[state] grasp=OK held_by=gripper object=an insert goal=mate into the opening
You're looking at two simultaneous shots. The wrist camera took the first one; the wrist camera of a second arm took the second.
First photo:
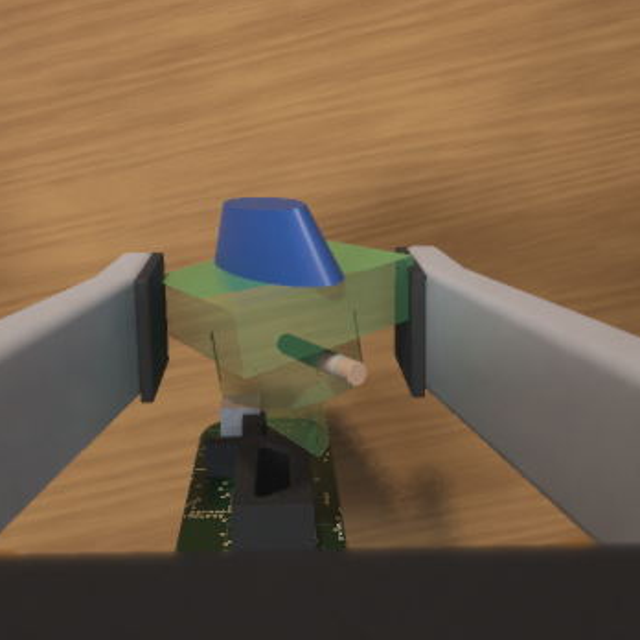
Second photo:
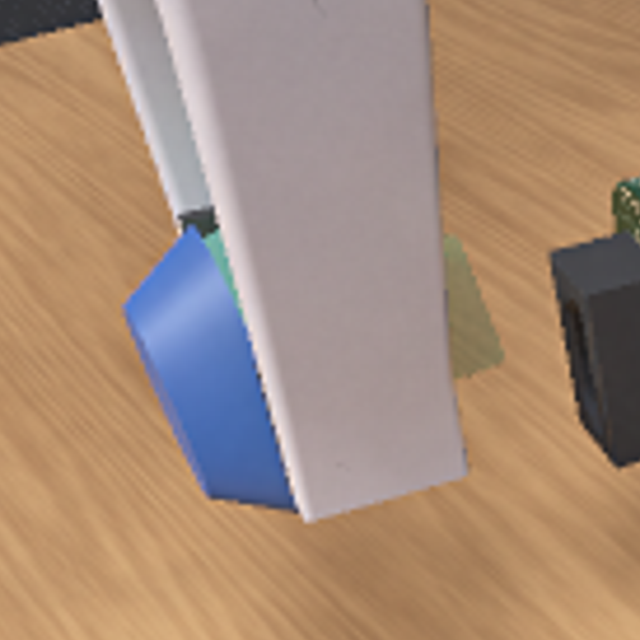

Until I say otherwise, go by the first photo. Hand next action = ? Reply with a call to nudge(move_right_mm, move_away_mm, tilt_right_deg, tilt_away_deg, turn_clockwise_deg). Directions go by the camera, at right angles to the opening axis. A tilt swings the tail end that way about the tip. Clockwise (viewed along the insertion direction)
nudge(-6.0, 12.3, 8, 1, 29)
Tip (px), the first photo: (301, 436)
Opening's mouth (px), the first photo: (272, 467)
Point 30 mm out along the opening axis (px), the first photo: (269, 331)
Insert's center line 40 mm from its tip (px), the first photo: (268, 238)
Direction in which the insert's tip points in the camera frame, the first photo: [0.16, 0.98, 0.15]
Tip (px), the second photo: (478, 299)
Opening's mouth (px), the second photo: (581, 362)
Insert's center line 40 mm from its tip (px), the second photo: (215, 386)
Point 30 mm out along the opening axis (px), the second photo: (392, 418)
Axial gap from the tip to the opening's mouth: 12.4 mm
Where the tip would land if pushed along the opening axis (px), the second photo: (555, 278)
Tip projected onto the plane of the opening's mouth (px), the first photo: (302, 495)
